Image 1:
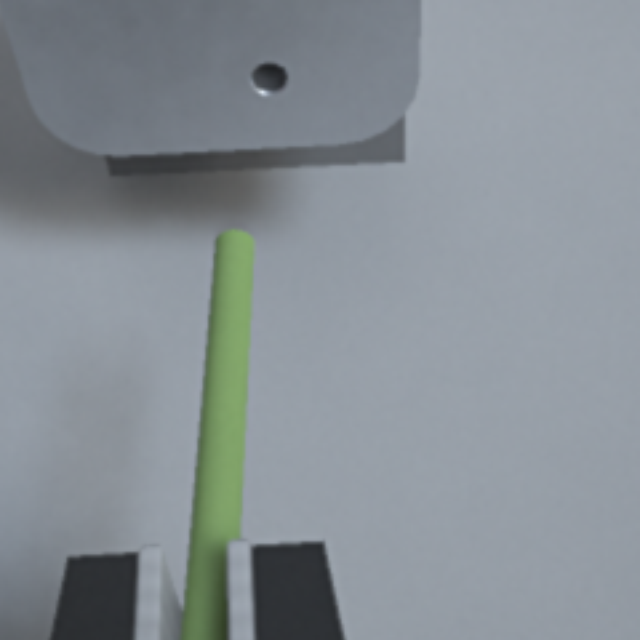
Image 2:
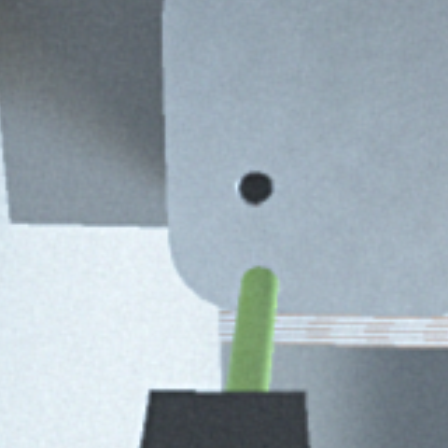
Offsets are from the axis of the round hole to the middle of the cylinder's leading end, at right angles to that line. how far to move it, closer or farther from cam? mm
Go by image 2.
farther, 2.8 mm
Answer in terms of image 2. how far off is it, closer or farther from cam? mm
closer, 2.8 mm
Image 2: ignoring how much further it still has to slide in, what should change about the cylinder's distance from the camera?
make it farther
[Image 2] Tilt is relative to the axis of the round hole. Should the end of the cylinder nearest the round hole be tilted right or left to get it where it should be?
left
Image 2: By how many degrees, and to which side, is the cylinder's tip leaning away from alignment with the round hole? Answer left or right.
2 degrees, right
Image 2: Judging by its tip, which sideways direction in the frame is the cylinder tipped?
Right
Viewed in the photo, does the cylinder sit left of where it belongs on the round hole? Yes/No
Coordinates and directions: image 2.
No
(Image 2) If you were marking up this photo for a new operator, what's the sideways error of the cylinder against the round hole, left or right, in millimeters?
Right, 1.3 mm
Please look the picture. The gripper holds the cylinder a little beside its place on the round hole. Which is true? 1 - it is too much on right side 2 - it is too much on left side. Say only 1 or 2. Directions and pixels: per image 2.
1
